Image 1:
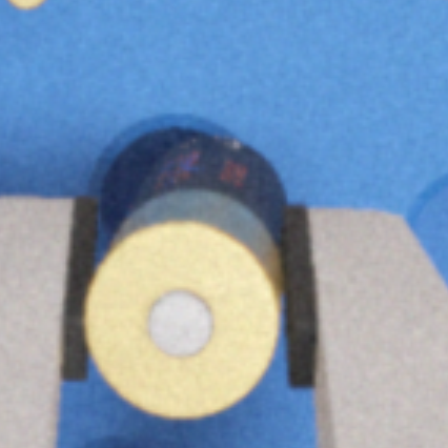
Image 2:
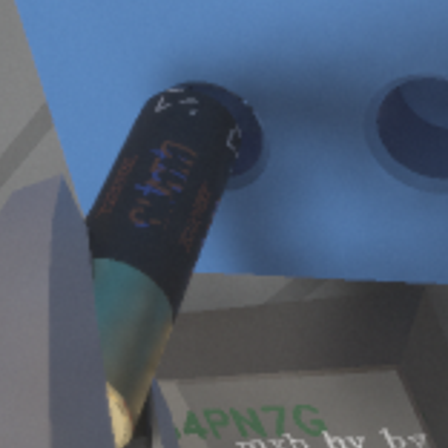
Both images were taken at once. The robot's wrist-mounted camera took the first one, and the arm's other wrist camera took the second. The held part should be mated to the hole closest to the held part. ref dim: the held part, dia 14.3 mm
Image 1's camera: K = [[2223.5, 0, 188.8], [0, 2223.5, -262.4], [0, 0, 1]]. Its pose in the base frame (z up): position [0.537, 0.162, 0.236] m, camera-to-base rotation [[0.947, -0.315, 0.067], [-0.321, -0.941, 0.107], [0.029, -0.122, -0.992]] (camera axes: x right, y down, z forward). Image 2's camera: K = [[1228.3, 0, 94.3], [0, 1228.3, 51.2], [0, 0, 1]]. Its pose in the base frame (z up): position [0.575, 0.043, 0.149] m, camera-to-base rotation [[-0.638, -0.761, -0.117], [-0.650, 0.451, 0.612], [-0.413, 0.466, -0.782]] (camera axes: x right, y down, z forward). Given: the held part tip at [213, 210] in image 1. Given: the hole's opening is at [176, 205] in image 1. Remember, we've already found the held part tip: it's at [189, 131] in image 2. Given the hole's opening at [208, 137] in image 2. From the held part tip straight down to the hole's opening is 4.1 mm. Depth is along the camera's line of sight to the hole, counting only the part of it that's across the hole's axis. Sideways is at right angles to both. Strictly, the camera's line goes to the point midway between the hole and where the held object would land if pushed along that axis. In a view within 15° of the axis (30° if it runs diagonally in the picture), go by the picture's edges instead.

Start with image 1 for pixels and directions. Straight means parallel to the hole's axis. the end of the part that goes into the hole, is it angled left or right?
right

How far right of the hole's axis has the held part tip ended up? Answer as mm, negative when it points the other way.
+3.5

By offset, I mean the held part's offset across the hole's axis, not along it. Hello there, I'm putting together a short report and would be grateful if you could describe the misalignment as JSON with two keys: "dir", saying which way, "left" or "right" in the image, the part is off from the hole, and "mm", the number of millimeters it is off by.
{"dir": "right", "mm": 3.5}
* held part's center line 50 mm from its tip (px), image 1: [181, 321]
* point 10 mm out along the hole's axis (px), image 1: [178, 214]
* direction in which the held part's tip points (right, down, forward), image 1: [0.06, 0.05, 1.00]
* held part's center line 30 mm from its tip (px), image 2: [123, 281]
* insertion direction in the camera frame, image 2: [0.41, -0.47, 0.78]
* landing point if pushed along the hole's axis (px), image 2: [200, 115]
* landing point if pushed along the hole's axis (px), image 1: [212, 206]
